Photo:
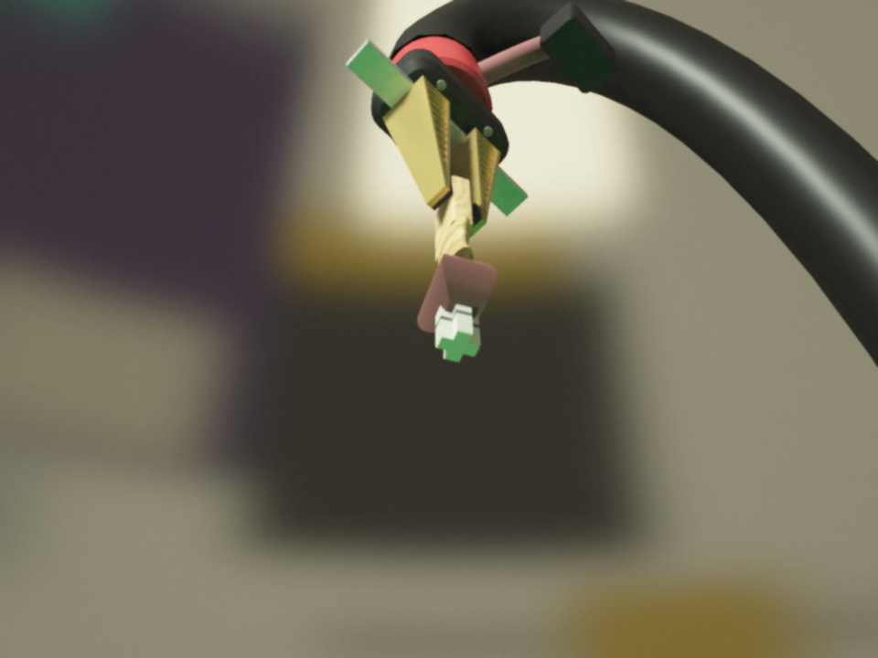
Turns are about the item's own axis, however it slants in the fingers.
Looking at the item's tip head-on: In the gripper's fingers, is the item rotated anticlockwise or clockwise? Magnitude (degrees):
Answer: 27 degrees anticlockwise
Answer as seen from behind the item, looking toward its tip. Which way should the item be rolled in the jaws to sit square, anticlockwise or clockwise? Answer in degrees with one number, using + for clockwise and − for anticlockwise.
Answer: -27
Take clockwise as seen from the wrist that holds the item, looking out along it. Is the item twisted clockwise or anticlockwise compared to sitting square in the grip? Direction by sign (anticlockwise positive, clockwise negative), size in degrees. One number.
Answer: -27
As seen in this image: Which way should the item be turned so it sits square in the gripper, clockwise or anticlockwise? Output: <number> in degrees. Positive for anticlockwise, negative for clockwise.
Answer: -27
